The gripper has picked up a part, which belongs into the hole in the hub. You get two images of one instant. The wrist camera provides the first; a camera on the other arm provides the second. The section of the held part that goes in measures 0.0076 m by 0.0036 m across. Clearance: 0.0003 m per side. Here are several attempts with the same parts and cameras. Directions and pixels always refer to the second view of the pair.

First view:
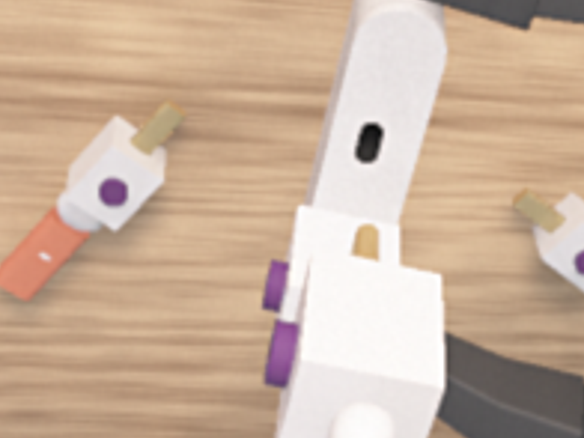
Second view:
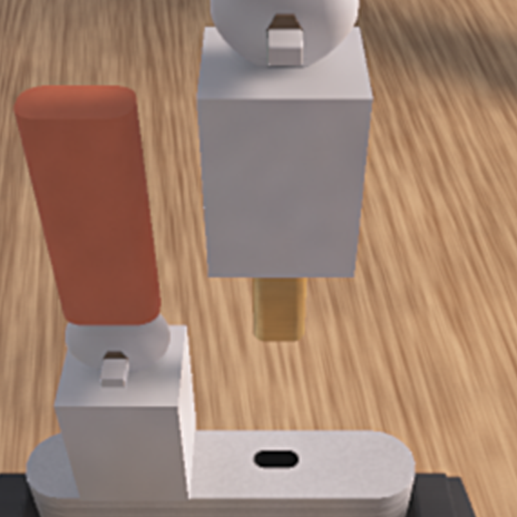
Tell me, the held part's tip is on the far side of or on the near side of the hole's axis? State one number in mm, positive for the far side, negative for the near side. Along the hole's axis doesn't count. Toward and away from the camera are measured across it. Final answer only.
0.0

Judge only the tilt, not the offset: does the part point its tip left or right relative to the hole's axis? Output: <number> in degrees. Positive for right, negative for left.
0

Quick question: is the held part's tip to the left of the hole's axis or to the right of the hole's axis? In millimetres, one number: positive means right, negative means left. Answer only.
0.0

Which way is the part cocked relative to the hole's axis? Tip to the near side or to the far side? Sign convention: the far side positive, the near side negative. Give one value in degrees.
0
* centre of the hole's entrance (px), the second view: [276, 459]
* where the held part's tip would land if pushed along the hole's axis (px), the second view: [276, 459]

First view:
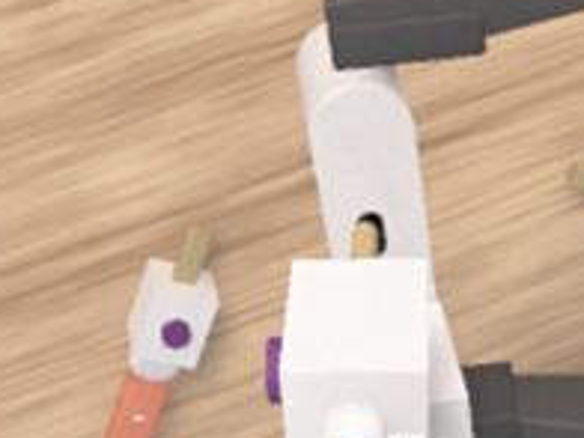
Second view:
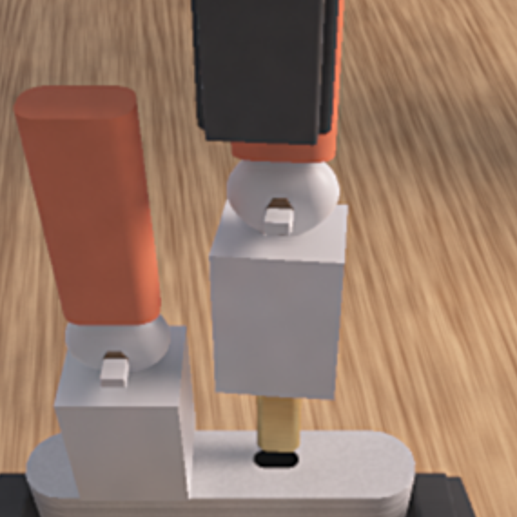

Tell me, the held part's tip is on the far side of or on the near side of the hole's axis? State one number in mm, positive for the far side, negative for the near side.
1.3

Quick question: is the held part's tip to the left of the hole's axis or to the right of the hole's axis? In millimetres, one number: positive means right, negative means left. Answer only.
0.3

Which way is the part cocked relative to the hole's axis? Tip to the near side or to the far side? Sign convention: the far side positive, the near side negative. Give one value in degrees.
-9
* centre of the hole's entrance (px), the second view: [276, 459]
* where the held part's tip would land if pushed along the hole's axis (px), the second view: [278, 453]

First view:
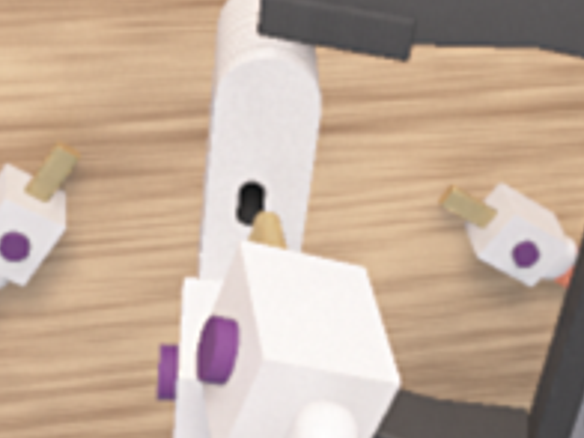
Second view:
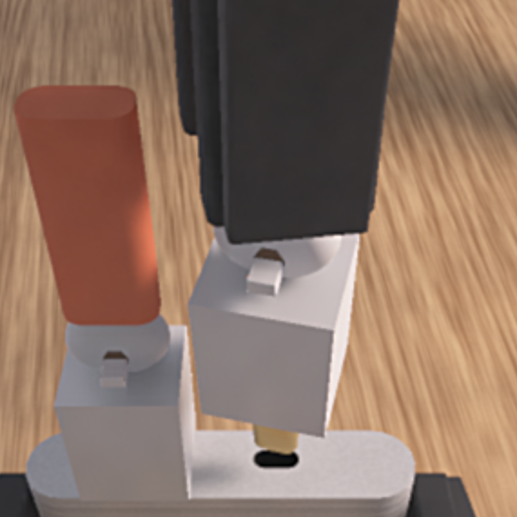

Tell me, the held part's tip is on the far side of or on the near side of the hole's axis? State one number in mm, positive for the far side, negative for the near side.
-1.7

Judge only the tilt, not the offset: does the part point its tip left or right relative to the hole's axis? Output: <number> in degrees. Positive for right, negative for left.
0

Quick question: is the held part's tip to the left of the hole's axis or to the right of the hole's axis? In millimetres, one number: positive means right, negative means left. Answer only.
-0.1

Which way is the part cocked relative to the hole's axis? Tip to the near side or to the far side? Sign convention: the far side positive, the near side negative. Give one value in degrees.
7
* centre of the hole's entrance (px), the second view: [276, 459]
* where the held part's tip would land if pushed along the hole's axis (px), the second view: [275, 466]
